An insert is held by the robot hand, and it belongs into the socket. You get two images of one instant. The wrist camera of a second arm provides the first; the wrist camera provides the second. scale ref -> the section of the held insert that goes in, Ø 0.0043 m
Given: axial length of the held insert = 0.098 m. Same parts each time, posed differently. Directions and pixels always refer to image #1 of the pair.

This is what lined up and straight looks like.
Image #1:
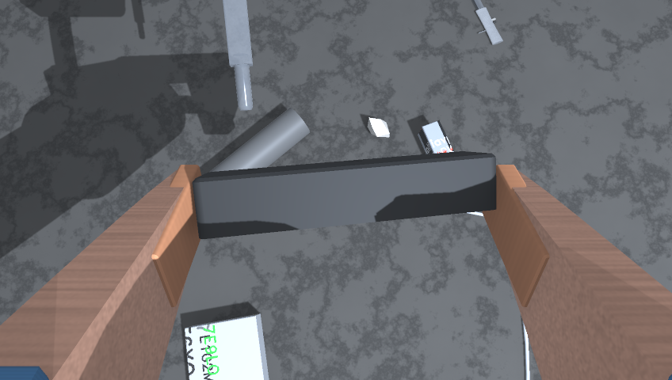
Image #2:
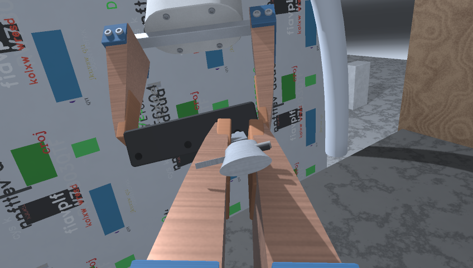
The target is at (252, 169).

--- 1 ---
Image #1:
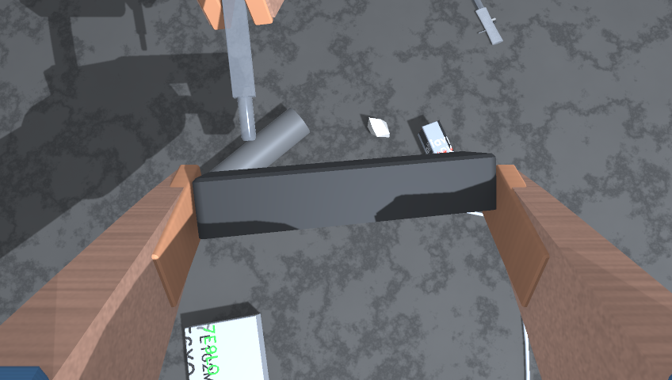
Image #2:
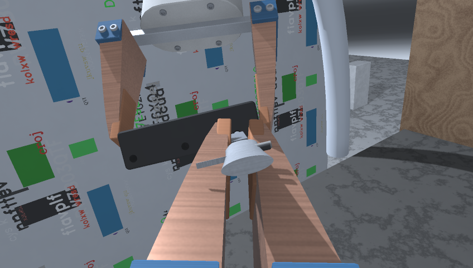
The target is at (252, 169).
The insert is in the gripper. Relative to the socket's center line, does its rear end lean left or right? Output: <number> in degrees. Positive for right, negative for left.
-0.4
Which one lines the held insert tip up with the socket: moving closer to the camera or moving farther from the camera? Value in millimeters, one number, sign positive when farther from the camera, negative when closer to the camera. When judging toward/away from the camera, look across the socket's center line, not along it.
0
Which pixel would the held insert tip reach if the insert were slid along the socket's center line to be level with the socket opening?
(252, 169)

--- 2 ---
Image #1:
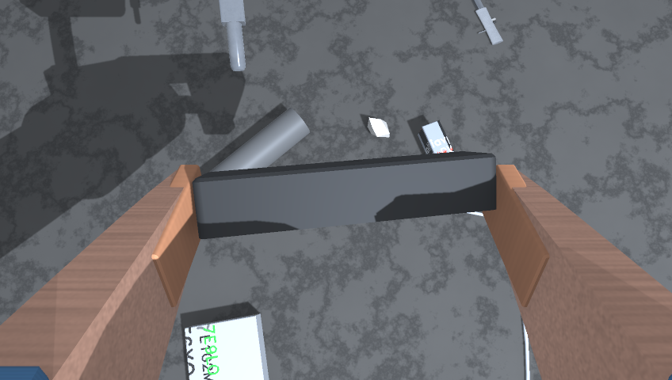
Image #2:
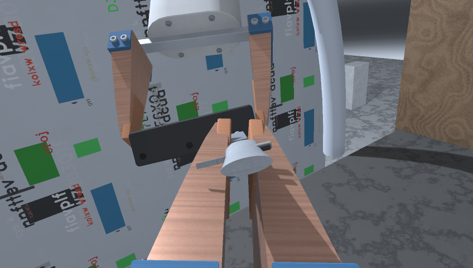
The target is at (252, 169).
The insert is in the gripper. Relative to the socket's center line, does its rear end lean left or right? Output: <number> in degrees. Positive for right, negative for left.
-0.1
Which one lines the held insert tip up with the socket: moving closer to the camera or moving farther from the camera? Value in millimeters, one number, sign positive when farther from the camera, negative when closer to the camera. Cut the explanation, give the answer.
1
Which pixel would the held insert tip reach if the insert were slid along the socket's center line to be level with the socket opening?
(248, 170)

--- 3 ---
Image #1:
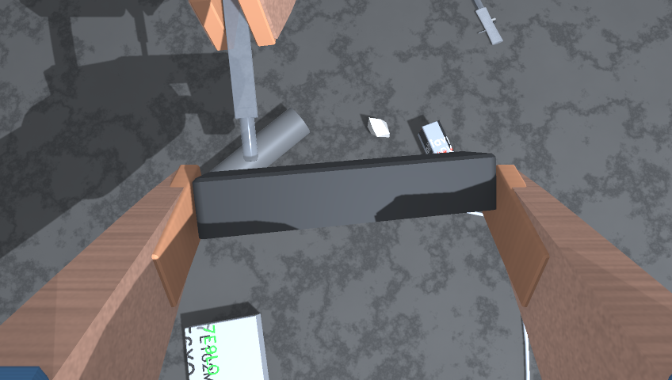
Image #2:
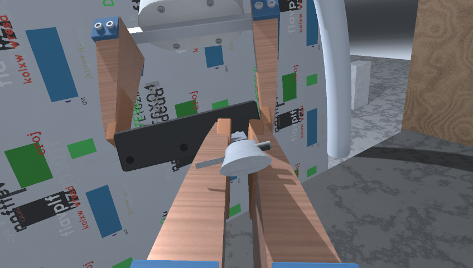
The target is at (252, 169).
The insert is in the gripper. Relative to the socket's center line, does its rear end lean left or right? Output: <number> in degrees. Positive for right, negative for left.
0.0
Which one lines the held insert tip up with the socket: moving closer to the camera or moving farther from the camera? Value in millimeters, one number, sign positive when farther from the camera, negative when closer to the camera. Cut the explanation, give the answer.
0
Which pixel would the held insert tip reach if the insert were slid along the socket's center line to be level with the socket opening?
(251, 169)

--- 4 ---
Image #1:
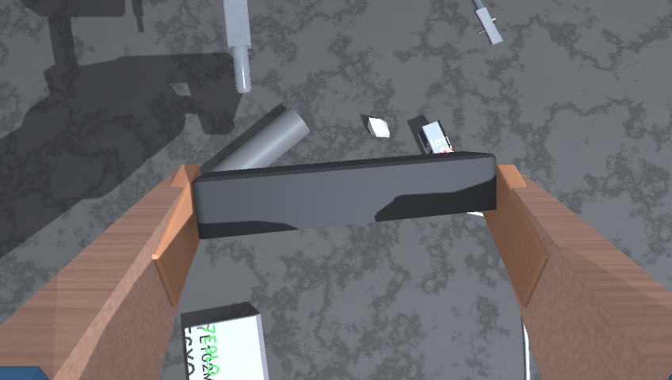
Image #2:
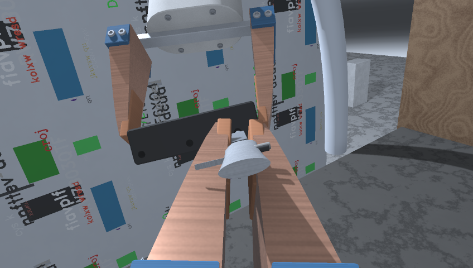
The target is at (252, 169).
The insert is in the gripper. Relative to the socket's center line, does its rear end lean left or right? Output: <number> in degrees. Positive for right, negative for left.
0.3
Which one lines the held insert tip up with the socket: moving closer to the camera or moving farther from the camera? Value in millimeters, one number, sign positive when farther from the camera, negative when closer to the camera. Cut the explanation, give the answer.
0
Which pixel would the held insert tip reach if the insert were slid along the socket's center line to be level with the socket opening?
(251, 169)

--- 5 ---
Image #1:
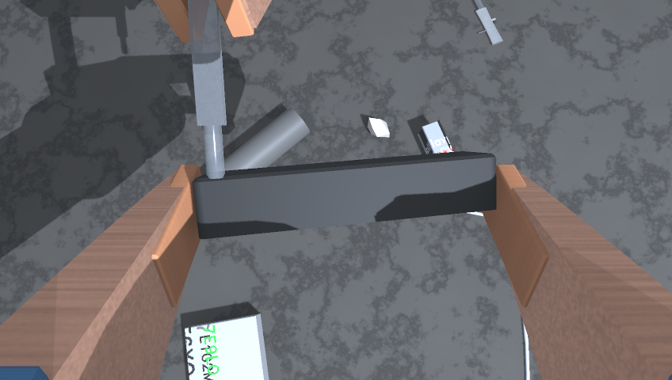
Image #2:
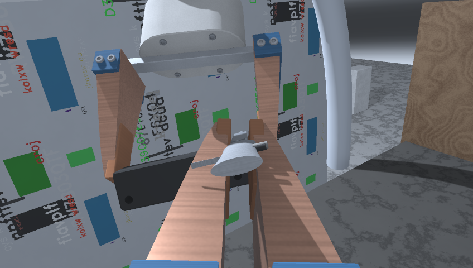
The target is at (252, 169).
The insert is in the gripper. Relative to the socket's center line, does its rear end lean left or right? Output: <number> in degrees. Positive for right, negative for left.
2.3
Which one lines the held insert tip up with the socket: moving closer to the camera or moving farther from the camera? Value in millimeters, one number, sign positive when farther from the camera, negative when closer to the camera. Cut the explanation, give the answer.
22
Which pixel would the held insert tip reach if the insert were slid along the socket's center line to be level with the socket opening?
(216, 178)
